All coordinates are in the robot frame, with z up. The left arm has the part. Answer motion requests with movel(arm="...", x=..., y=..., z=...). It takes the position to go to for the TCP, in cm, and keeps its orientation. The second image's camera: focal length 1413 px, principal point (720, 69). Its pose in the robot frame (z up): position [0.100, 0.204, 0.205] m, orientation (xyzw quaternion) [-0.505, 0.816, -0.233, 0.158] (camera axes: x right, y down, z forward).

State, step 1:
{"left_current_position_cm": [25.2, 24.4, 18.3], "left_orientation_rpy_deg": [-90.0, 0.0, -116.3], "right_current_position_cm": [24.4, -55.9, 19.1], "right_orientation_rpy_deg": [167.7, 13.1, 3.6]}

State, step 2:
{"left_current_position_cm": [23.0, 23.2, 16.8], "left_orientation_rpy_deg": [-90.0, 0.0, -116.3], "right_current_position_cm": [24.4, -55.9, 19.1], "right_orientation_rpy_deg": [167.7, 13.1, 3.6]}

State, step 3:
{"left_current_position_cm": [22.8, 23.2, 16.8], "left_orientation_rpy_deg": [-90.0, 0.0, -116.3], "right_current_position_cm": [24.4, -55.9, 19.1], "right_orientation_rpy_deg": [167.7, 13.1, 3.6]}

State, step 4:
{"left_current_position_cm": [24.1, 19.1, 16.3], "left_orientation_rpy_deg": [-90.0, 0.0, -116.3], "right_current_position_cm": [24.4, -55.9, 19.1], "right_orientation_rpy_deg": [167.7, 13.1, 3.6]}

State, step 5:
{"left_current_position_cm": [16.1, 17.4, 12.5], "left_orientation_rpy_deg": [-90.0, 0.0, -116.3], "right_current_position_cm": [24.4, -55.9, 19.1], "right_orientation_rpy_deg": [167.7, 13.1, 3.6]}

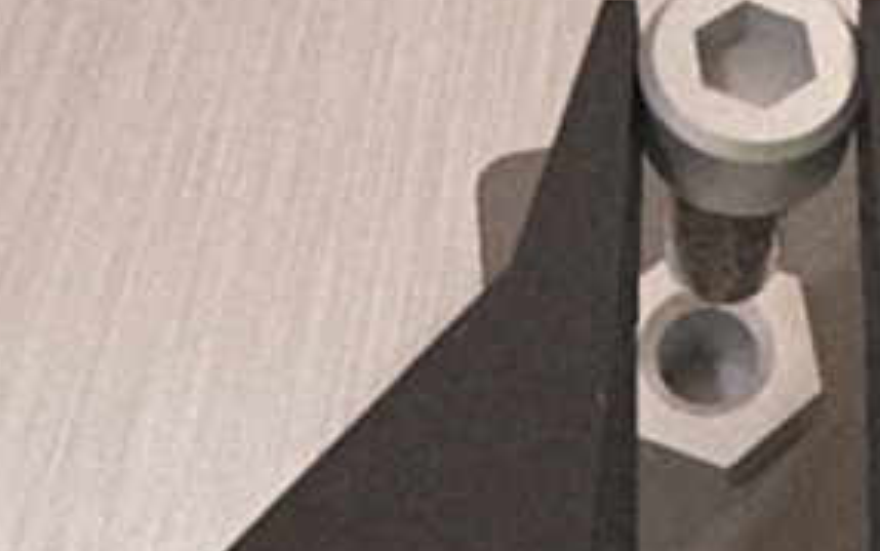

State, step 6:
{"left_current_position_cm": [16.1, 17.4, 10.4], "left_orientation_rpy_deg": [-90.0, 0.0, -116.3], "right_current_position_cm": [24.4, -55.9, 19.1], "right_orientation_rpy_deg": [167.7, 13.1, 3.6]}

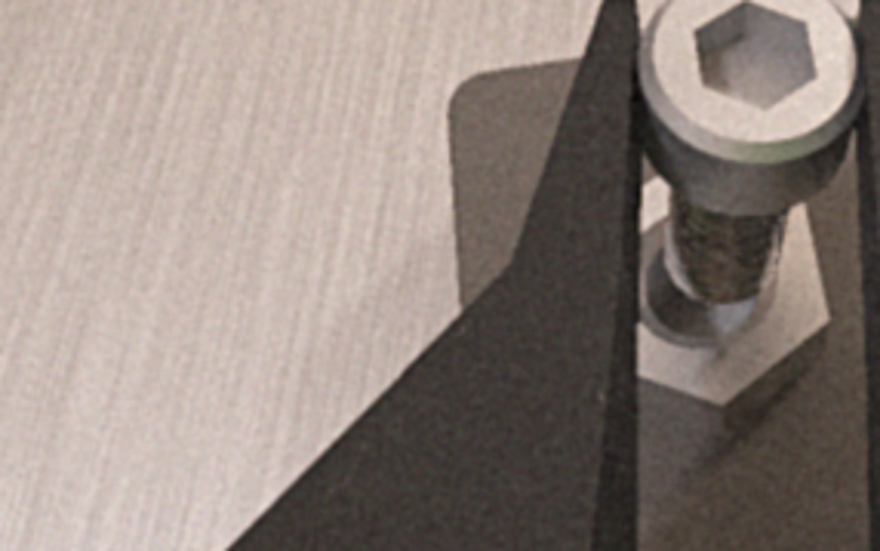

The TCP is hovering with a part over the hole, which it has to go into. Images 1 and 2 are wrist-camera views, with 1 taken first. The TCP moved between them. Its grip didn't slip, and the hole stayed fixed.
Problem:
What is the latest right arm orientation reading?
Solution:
[167.7, 13.1, 3.6]
